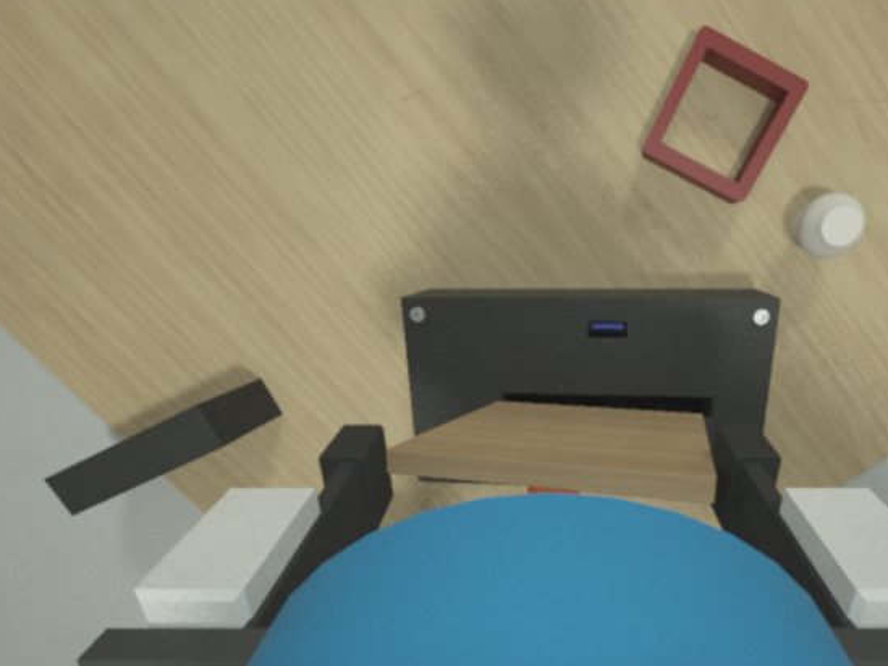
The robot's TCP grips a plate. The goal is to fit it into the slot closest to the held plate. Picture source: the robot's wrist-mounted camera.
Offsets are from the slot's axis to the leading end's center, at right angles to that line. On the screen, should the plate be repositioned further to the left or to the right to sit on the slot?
It should be repositioned further to the right.
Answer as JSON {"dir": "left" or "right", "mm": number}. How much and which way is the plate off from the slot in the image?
{"dir": "left", "mm": 3.1}
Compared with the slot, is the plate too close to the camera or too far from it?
Too far
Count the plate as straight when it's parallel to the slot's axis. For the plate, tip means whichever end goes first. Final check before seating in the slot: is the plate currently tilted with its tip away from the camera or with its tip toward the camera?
It is tilted with its tip 7.9° away from the camera.
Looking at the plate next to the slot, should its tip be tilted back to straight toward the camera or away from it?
Its tip should be tilted back toward the camera.
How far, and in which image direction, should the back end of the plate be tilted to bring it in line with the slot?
7.3° to the right
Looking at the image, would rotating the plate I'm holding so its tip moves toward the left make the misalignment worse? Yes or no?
No
